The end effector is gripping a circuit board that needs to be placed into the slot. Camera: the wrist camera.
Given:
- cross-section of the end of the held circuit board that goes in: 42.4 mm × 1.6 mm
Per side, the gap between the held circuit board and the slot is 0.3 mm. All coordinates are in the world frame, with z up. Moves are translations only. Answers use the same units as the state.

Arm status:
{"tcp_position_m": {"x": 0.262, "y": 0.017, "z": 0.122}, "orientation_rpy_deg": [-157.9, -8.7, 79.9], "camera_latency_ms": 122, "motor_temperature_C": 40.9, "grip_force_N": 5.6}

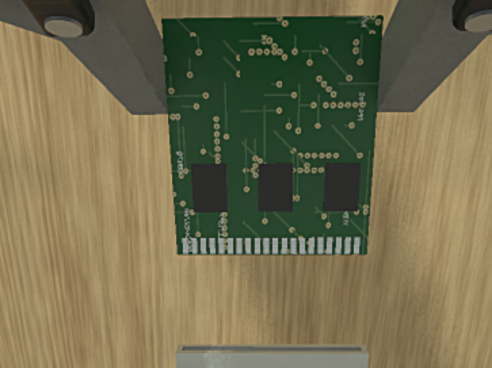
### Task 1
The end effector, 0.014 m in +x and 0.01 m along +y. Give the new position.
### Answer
{"x": 0.276, "y": 0.027, "z": 0.122}
